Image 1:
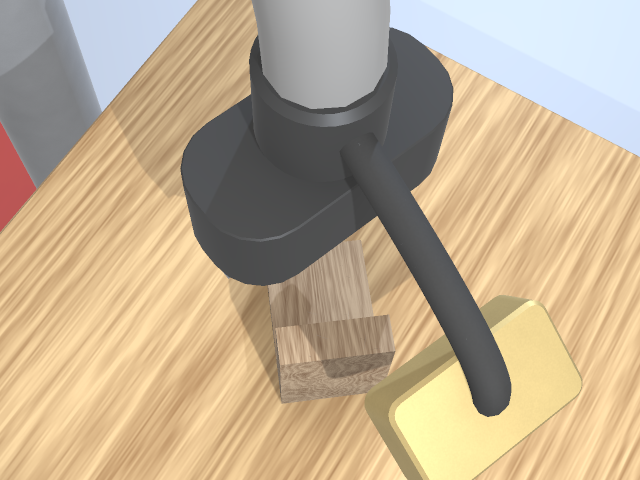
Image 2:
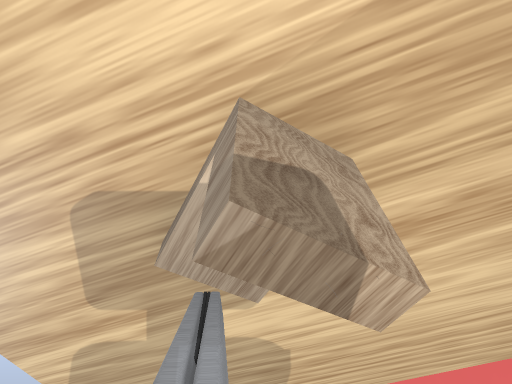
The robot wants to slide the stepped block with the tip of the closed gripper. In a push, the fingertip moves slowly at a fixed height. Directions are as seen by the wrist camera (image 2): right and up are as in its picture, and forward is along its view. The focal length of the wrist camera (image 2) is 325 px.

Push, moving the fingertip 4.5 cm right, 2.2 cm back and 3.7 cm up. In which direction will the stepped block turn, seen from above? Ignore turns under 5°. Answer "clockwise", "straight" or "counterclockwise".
counterclockwise
